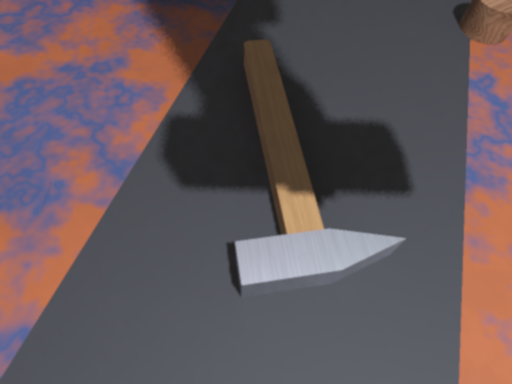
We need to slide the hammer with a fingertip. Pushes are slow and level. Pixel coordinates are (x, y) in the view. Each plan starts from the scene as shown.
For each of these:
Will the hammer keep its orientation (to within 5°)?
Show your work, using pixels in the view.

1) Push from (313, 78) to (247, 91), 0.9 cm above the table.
Center of mass: (300, 243)
Looking along the push, its line passes 13.4 cm right of the center of mass.
Pushing on the right turns it counterclockwise.
Answer: No

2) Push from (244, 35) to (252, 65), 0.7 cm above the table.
Center of mass: (300, 243)
The line of the push goes through the center of mass.
That leaves almost no lever to turn it.
Answer: Yes
